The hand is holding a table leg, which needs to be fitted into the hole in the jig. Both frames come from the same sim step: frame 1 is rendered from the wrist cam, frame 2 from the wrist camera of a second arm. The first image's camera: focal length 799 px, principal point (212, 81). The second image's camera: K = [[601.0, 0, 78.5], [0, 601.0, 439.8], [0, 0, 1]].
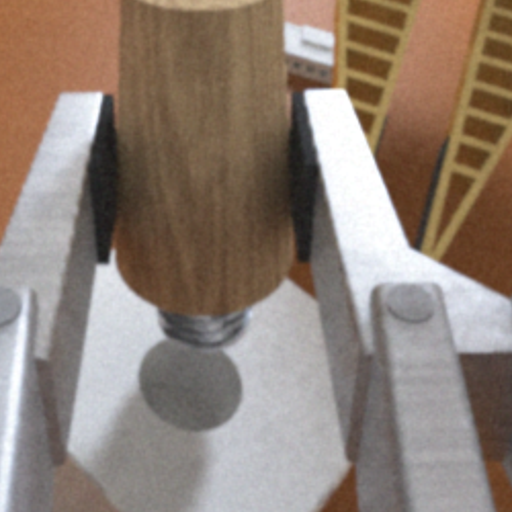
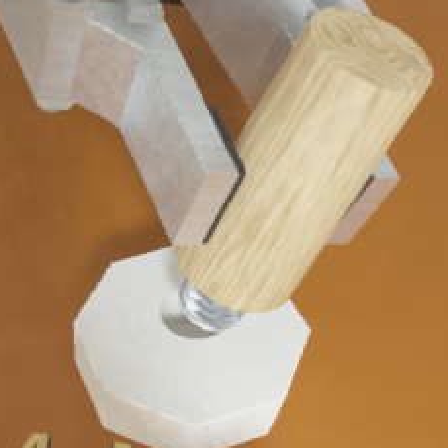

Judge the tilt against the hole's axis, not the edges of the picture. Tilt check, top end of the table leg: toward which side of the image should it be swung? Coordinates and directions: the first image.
Right
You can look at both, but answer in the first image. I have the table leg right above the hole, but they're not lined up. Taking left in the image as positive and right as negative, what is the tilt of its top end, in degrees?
15°
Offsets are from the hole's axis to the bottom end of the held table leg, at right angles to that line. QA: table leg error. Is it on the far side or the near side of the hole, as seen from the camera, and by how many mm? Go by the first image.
Far side, 6 mm
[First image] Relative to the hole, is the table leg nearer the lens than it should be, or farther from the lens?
Farther
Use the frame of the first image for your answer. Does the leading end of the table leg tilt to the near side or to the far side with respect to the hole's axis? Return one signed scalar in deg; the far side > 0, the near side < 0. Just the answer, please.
-1
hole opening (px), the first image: (191, 381)
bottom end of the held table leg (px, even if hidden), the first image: (204, 316)
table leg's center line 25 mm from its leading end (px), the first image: (203, 196)
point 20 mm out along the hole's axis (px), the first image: (221, 303)
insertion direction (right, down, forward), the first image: [-0.24, 0.79, 0.56]
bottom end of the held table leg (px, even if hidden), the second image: (208, 306)
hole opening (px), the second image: (194, 312)
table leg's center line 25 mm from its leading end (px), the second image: (259, 225)
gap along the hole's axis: 9 mm
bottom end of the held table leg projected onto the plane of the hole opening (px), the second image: (202, 330)
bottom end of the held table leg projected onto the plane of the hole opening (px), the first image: (192, 349)
